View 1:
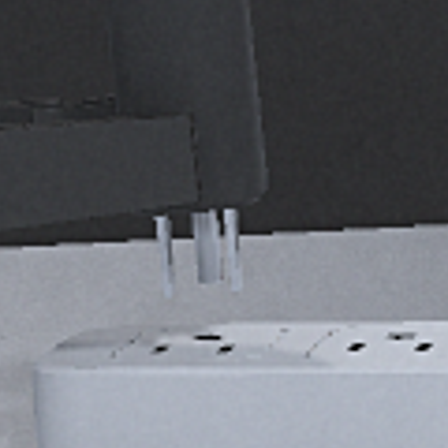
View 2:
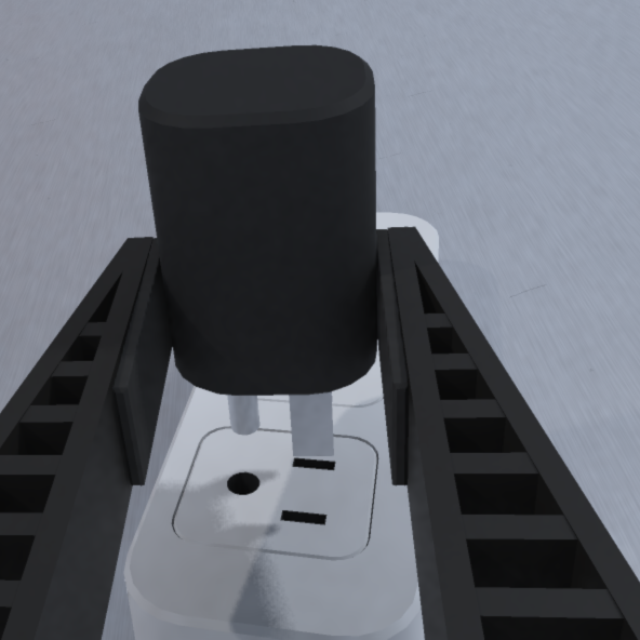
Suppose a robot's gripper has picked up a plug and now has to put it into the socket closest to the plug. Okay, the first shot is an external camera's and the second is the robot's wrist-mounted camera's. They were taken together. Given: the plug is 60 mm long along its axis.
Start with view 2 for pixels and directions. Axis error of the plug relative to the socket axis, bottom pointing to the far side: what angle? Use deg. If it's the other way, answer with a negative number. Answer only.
3
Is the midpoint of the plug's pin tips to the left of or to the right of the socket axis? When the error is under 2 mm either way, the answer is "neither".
neither
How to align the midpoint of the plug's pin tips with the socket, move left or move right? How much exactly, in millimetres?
Left, 1.2 mm
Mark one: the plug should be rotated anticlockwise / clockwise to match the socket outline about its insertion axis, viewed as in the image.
clockwise
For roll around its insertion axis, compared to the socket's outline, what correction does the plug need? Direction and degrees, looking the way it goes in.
Clockwise 8°
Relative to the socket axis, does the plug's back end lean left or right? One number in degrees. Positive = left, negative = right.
1
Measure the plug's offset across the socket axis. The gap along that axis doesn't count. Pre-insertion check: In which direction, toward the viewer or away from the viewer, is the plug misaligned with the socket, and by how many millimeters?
Away from the viewer, 2.1 mm
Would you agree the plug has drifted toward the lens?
No
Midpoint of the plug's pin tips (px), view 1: (207, 288)
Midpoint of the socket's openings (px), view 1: (200, 343)
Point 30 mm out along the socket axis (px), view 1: (190, 186)
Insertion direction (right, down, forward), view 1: [0.07, 0.99, 0.15]
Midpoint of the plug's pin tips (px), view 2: (281, 427)
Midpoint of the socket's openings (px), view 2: (278, 486)
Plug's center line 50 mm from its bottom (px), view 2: (260, 147)
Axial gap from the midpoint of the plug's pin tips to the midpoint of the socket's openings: 10.7 mm
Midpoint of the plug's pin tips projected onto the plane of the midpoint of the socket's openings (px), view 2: (284, 477)
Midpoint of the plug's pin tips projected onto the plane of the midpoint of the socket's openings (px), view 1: (211, 344)
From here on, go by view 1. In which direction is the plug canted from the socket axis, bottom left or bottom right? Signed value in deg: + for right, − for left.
3
